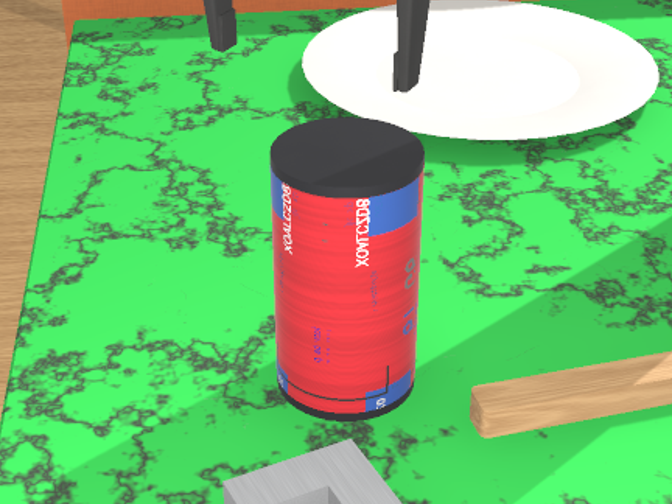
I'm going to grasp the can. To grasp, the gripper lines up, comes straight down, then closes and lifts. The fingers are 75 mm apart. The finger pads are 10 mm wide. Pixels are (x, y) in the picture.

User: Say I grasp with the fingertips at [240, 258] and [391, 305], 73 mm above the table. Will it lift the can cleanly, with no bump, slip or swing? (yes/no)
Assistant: no
